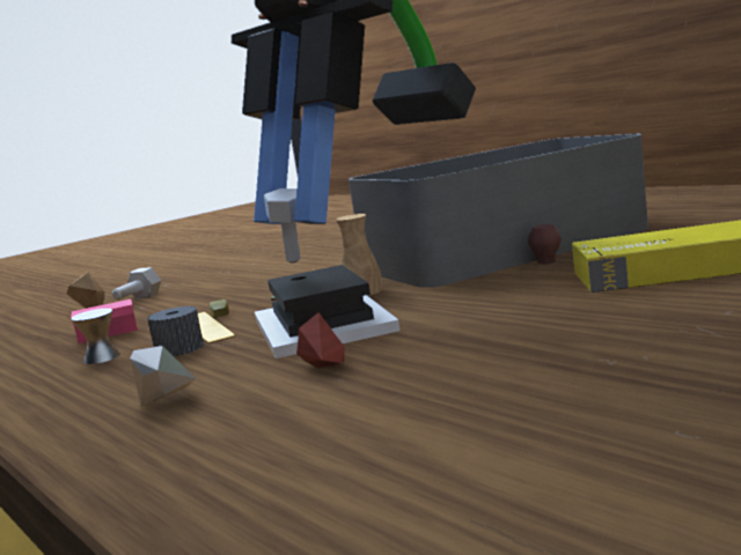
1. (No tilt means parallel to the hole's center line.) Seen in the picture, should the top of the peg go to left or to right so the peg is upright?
left
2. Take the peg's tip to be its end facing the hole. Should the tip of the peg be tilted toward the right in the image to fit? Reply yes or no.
yes
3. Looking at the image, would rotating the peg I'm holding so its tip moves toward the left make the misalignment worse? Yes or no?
Yes
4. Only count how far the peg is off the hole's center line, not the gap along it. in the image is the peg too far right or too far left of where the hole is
too far left
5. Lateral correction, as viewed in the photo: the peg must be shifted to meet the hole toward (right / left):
Right
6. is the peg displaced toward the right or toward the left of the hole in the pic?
toward the left
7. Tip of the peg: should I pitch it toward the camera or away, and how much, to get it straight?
Toward, 13°
